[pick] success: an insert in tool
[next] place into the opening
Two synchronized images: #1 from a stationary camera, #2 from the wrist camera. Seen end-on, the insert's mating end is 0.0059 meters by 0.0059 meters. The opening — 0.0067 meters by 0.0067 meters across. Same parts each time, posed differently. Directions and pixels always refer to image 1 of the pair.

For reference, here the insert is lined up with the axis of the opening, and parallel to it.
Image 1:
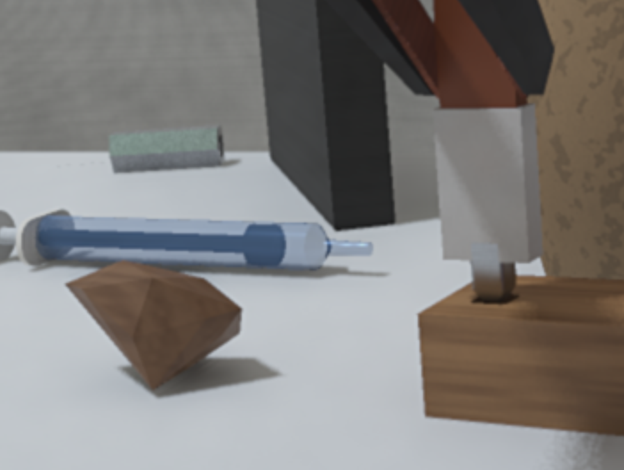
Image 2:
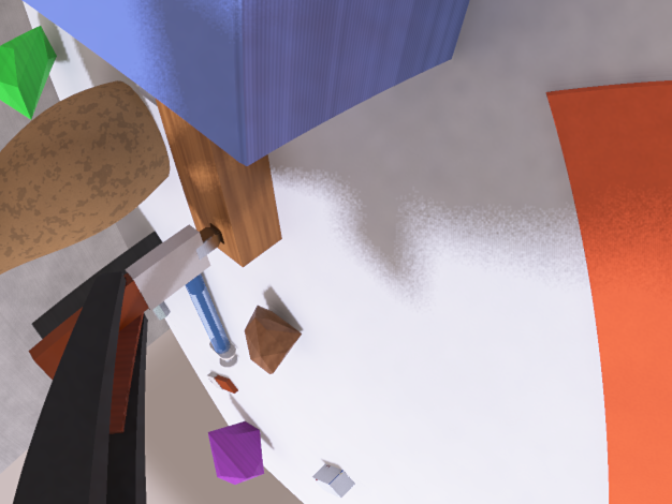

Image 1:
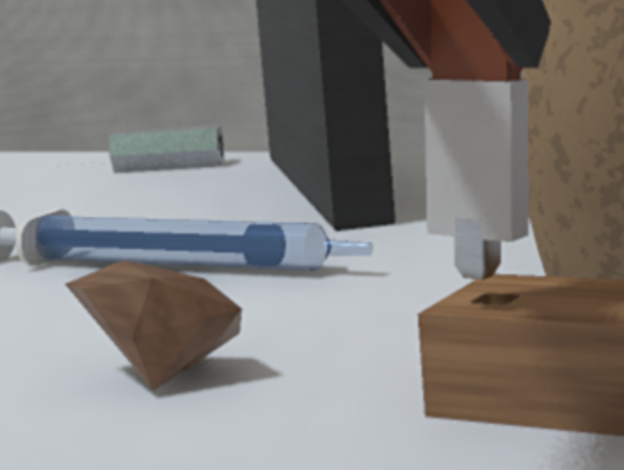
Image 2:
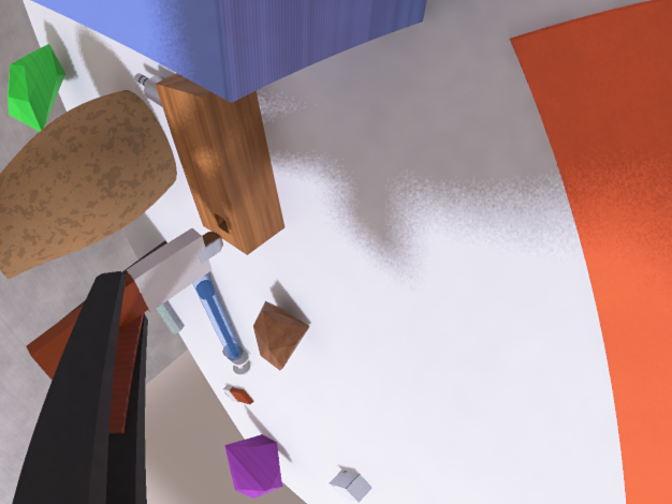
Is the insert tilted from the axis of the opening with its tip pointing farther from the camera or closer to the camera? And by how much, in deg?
closer, 1°
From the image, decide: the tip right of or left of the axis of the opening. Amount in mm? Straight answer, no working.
left, 2.5 mm
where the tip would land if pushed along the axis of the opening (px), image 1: (480, 307)
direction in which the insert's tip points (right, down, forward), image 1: [0.02, 0.98, 0.19]

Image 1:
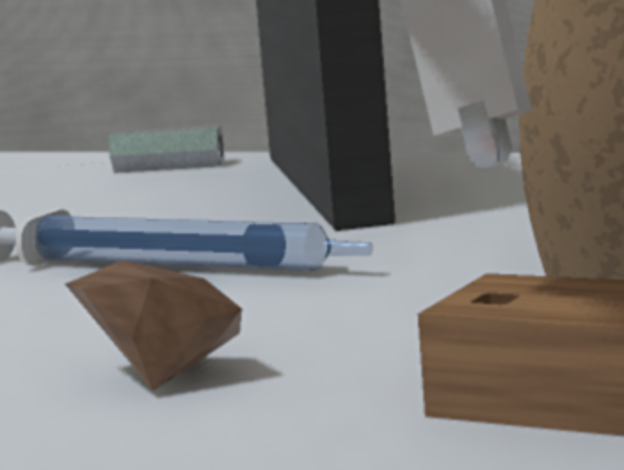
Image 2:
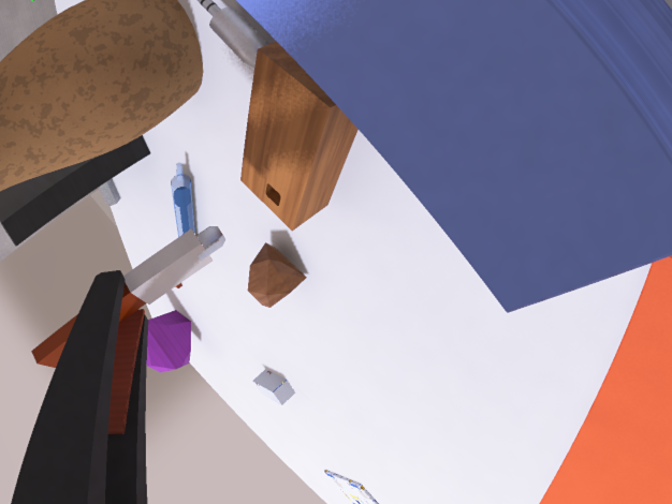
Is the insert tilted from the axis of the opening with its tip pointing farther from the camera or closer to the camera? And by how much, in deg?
closer, 15°
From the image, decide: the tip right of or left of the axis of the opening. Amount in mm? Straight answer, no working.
right, 0.9 mm
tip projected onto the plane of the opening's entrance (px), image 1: (501, 301)
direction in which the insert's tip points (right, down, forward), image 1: [0.23, 0.97, -0.07]

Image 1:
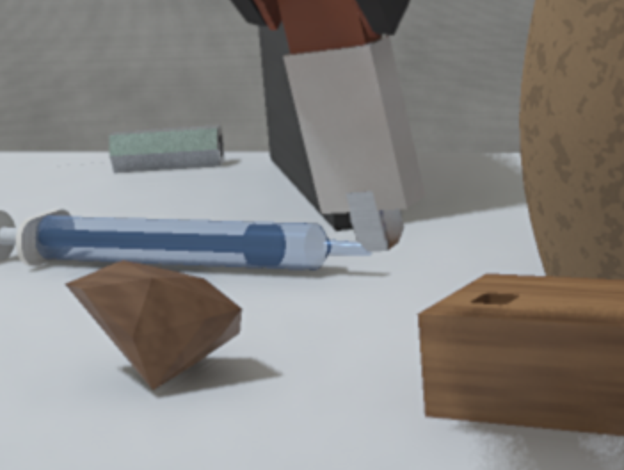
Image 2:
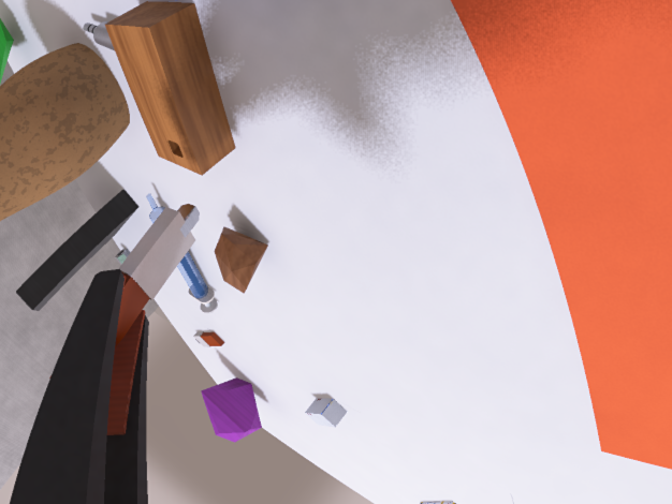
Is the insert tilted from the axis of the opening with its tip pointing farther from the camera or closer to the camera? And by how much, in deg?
farther, 5°
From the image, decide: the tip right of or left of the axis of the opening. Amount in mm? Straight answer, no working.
left, 16.9 mm
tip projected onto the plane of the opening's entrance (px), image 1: (389, 332)
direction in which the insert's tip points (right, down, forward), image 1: [0.22, 0.94, 0.28]

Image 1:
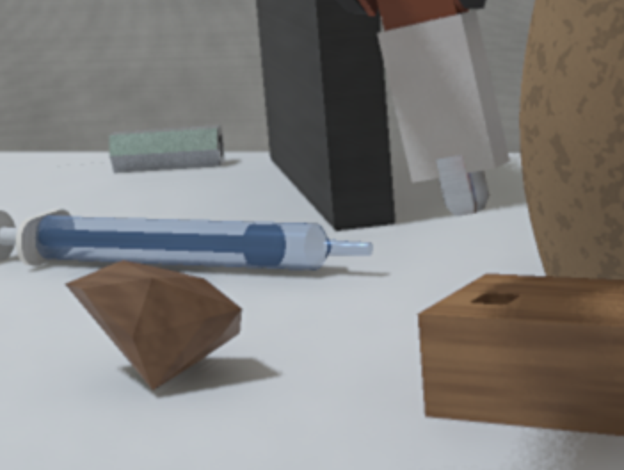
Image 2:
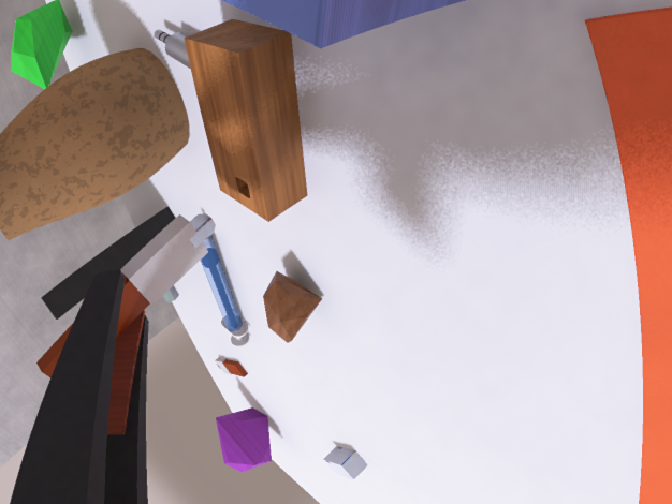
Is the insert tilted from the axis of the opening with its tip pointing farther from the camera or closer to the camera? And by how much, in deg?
closer, 4°
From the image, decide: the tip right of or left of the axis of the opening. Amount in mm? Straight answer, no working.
left, 3.2 mm
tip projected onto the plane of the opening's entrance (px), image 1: (475, 298)
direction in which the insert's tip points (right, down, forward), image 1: [0.23, 0.96, 0.14]

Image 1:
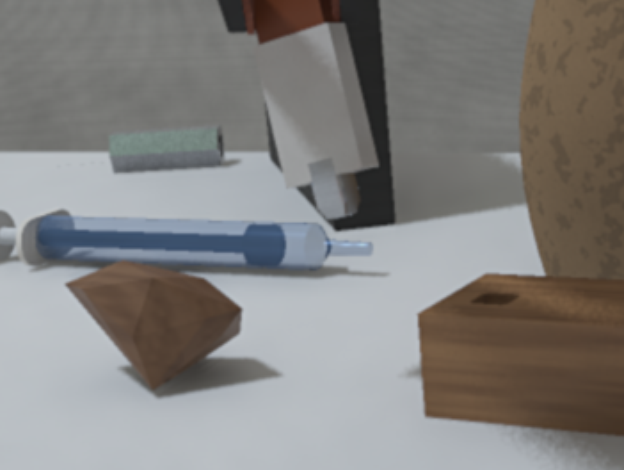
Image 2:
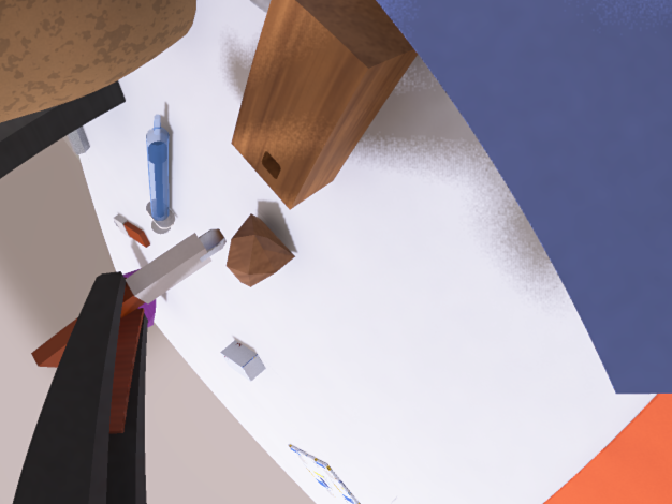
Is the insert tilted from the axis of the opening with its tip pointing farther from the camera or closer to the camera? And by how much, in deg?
closer, 13°
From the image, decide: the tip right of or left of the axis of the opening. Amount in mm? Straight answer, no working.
left, 24.2 mm
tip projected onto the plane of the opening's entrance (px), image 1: (347, 291)
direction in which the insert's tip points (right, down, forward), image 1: [0.23, 0.97, -0.01]
